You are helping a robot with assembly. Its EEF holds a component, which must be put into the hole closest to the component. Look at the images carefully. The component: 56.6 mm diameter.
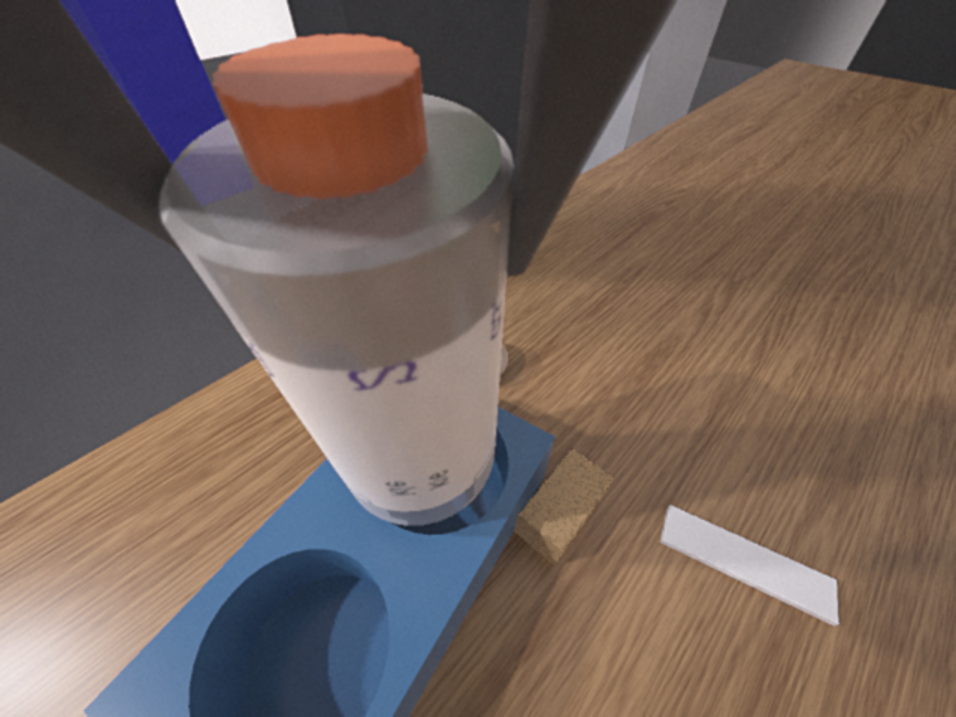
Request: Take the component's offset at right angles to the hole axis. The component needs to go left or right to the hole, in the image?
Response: Right
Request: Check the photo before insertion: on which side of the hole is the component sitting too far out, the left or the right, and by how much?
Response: The left, 5.7 mm
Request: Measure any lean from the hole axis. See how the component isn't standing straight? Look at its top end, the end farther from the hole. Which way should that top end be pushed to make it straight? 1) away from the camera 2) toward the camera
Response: 1
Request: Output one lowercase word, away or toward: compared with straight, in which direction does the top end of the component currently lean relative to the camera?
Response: toward
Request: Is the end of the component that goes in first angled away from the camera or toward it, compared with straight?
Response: away
